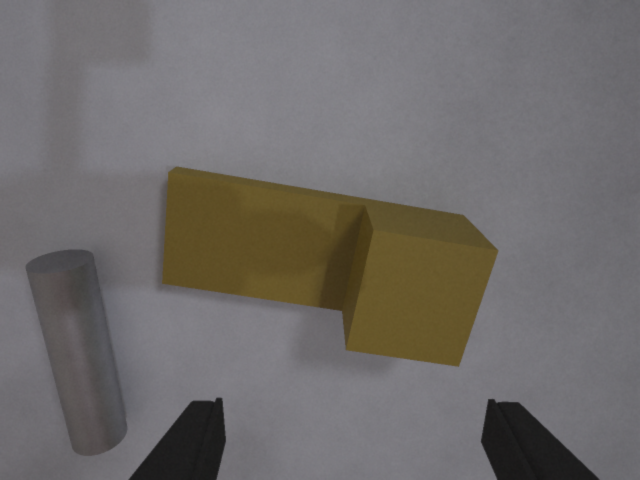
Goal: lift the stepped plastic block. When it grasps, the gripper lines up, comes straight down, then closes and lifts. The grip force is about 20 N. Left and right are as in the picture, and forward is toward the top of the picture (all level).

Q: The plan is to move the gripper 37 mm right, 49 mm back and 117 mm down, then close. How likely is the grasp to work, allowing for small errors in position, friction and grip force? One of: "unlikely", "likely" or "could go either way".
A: unlikely
